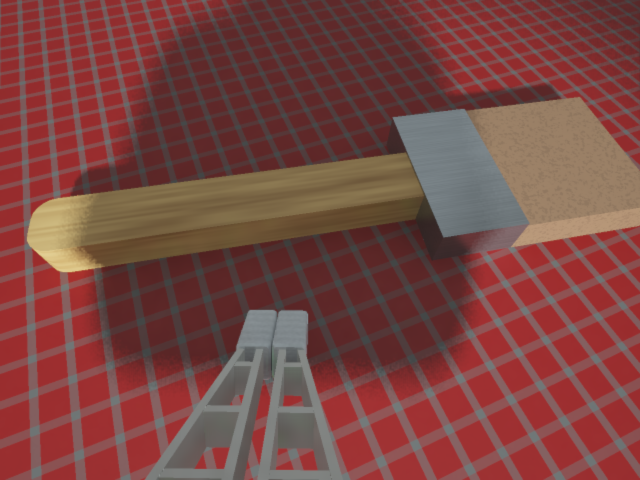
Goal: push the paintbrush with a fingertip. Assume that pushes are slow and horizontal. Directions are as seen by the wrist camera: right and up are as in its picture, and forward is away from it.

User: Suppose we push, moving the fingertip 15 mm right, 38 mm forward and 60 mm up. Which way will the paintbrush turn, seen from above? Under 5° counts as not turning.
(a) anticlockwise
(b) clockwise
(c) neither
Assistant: b

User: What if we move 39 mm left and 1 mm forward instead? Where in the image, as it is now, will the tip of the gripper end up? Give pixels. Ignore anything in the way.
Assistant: (127, 325)

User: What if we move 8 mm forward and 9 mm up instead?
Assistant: (281, 286)

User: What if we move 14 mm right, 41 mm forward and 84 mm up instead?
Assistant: (330, 69)

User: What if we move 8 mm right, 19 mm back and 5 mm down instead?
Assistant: (305, 367)

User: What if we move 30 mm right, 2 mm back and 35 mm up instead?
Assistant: (394, 188)
